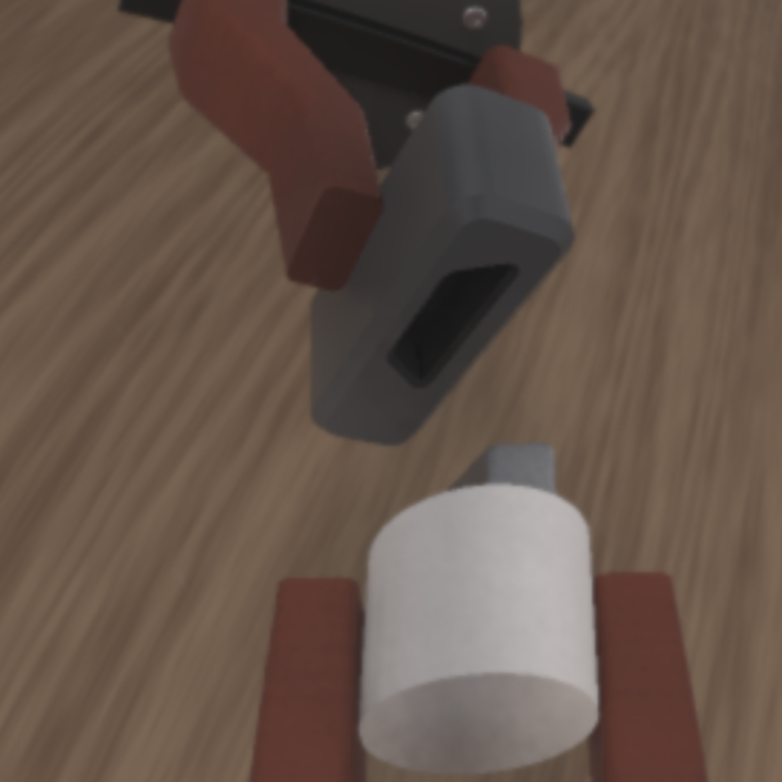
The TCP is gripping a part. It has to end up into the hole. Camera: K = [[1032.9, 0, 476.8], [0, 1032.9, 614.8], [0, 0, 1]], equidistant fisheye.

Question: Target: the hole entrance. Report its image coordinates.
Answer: (442, 325)
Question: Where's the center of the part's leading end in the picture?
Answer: (477, 488)
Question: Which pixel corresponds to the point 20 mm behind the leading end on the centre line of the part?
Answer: (476, 638)
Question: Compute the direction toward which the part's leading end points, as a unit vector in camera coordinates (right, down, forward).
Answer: [0.00, -0.88, 0.47]
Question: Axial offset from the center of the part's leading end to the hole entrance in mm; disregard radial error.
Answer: 22.3 mm
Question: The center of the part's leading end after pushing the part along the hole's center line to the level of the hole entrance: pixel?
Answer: (460, 343)
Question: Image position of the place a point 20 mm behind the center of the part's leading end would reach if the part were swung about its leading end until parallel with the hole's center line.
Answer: (494, 643)
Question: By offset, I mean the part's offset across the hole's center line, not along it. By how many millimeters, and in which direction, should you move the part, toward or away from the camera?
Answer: 4.2 mm toward the camera
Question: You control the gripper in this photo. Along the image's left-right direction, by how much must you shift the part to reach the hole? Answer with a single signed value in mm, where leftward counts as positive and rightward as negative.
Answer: +2.1 mm
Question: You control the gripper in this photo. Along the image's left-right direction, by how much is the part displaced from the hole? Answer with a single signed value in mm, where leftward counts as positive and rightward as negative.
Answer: -2.1 mm
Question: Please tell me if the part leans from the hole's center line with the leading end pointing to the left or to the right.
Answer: Right
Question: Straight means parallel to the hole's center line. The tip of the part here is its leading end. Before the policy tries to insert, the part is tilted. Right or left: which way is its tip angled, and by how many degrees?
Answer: Right, 5 degrees
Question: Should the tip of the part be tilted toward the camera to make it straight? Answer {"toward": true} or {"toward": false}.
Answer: {"toward": true}
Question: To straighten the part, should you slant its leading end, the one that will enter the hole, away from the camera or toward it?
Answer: toward
